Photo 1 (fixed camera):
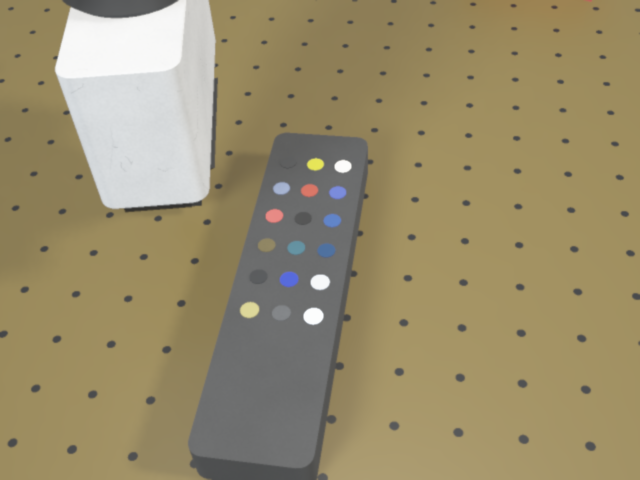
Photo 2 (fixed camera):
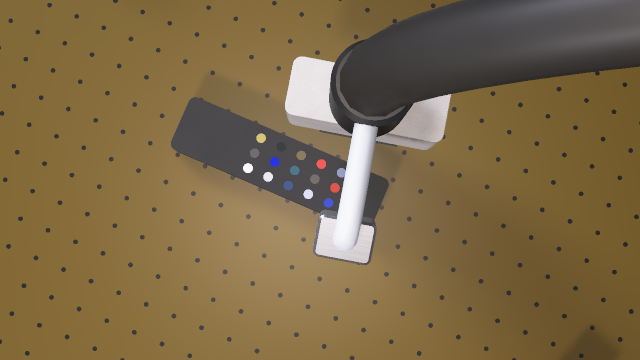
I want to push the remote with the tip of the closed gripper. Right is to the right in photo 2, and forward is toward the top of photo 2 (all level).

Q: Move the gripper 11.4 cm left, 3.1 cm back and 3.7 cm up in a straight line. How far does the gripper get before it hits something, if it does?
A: All the way
